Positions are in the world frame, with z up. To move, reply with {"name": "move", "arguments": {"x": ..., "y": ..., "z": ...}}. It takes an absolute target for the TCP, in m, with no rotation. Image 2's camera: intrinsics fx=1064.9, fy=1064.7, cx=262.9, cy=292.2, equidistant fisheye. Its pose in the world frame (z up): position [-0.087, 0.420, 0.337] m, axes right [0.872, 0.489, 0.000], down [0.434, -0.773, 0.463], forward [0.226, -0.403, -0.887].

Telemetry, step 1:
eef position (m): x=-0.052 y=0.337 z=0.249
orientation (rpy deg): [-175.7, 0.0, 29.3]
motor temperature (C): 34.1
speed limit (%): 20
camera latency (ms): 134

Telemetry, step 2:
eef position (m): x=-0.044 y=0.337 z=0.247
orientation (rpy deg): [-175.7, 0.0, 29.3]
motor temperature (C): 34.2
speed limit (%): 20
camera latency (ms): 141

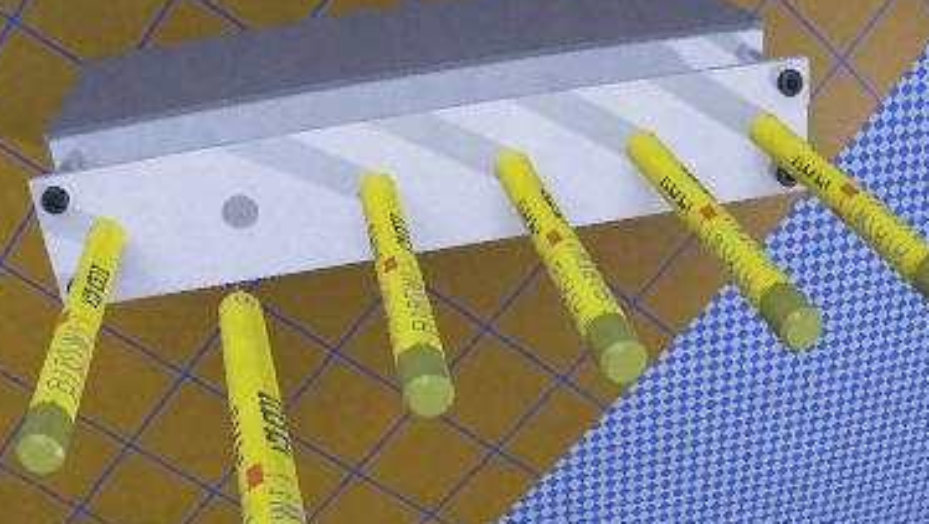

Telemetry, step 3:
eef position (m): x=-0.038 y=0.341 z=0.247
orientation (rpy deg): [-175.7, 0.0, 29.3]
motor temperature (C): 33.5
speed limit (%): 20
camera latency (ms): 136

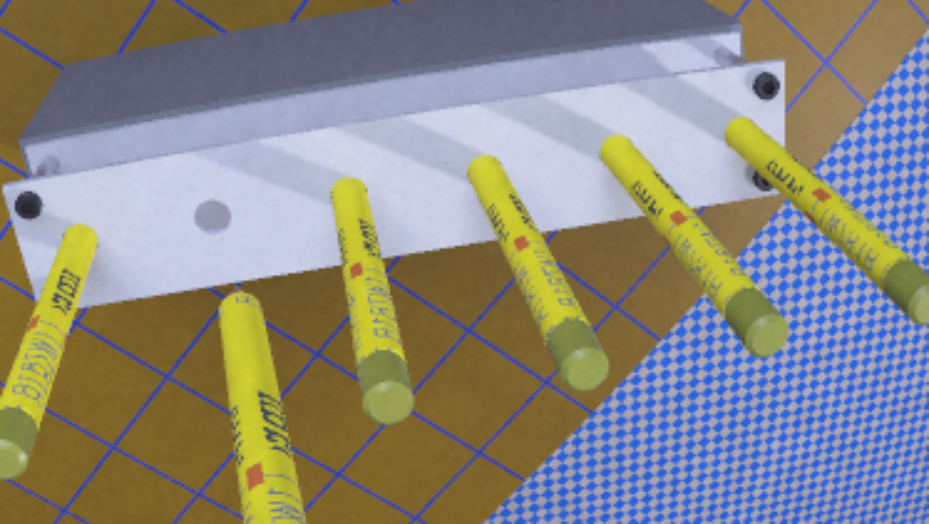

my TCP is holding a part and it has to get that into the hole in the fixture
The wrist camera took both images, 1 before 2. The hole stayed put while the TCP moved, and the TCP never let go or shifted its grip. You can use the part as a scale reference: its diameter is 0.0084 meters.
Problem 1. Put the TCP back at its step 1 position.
{"name": "move", "arguments": {"x": -0.052, "y": 0.337, "z": 0.249}}
